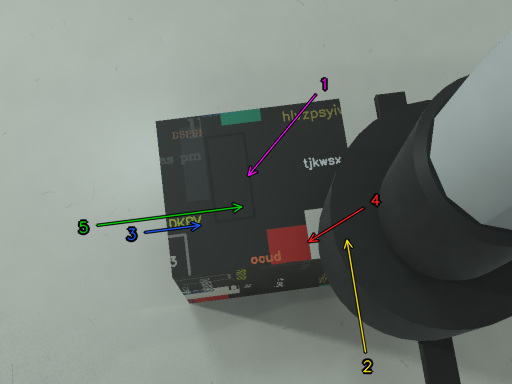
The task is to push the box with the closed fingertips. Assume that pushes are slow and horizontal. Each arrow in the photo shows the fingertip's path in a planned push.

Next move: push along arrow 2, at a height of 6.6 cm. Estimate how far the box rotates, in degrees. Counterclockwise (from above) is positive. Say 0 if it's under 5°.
17
